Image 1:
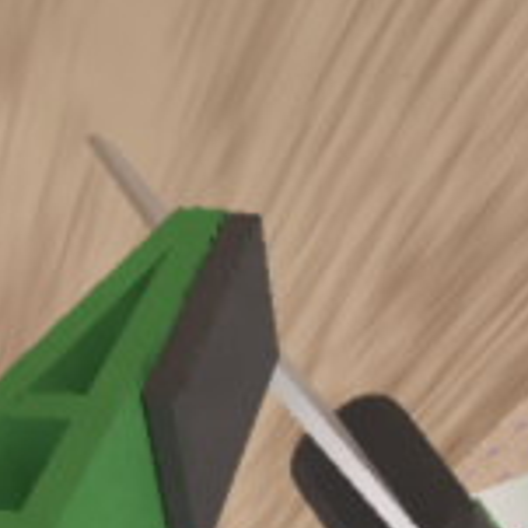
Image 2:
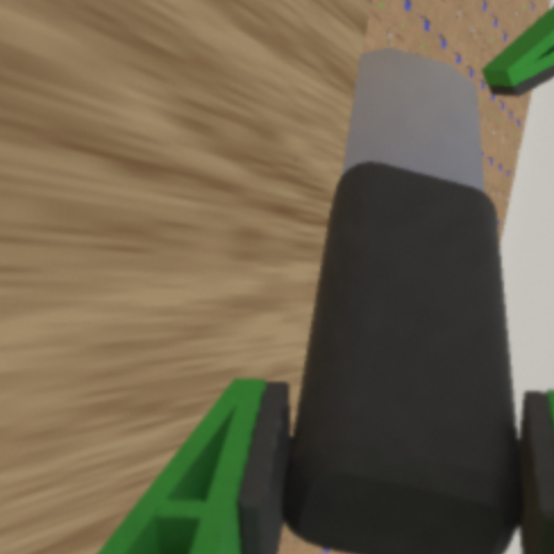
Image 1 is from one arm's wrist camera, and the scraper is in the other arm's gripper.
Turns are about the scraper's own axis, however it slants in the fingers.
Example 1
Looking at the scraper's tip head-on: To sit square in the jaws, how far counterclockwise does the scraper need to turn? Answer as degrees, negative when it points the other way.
-14

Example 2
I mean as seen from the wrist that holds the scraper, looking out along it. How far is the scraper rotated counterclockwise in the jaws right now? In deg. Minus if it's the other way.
-14

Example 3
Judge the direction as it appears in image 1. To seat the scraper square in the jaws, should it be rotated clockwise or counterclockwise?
Clockwise

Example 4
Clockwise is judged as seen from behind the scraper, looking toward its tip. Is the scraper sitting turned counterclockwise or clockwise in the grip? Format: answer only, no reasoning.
Clockwise
